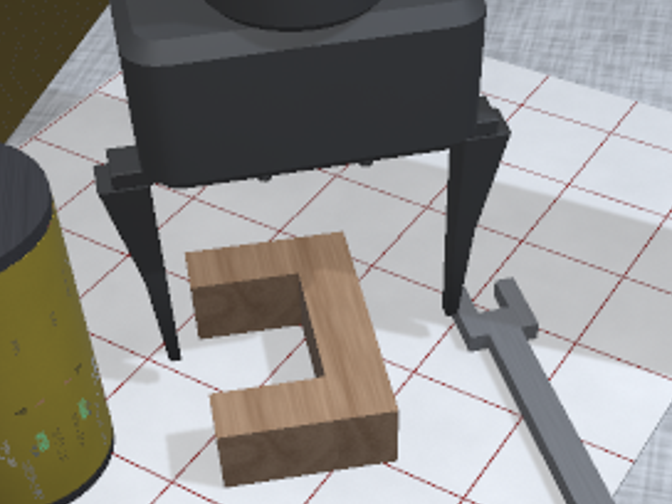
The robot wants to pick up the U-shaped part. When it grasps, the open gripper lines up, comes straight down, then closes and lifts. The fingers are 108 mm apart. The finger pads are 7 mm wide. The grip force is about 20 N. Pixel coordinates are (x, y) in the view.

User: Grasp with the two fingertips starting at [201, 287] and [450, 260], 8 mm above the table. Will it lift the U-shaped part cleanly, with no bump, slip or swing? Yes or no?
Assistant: No
